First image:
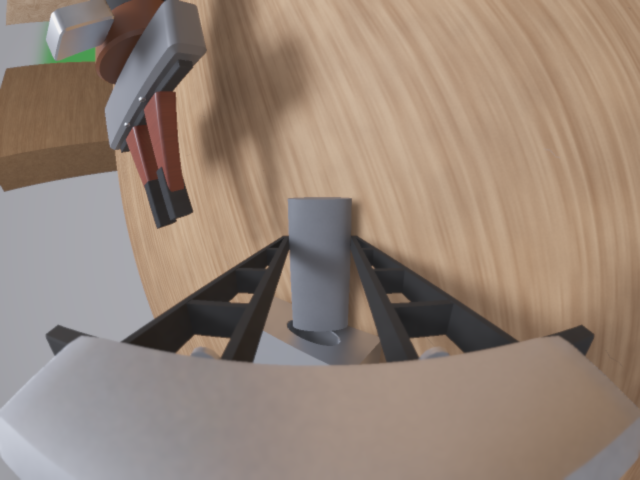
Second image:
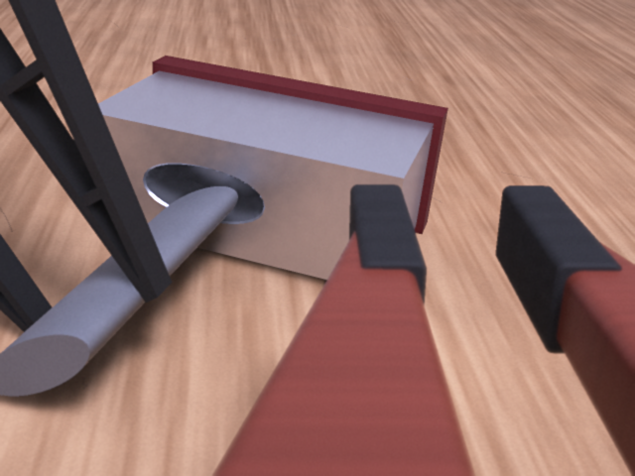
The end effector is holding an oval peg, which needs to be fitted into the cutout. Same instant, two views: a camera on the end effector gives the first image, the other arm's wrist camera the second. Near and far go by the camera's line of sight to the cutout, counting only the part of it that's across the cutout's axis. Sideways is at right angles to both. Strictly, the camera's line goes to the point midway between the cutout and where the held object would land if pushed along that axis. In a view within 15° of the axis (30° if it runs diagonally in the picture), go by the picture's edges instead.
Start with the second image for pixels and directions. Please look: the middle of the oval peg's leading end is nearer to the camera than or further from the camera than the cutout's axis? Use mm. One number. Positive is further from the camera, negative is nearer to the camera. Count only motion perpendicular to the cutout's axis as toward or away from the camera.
6.3

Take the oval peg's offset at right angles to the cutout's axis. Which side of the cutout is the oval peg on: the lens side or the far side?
the far side

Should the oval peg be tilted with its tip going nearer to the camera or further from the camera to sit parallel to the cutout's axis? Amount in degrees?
0 degrees

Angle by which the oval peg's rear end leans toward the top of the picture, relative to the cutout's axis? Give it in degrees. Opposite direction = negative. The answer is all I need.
0

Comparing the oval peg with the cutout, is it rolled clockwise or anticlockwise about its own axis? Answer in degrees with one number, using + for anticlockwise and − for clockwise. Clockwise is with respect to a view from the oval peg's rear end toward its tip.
37

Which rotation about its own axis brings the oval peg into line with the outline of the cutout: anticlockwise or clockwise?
Clockwise
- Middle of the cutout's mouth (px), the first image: (311, 331)
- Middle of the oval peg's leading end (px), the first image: (320, 325)
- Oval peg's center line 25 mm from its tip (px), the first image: (320, 291)
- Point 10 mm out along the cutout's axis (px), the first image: (311, 319)
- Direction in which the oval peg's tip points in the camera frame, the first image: [0.01, 0.96, 0.26]
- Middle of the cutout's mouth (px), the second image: (202, 193)
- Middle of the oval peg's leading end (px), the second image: (193, 213)
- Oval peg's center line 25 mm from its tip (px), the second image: (155, 250)
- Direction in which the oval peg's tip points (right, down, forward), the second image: [0.30, -0.45, 0.84]
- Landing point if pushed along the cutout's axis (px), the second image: (196, 210)
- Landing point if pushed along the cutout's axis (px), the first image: (320, 328)
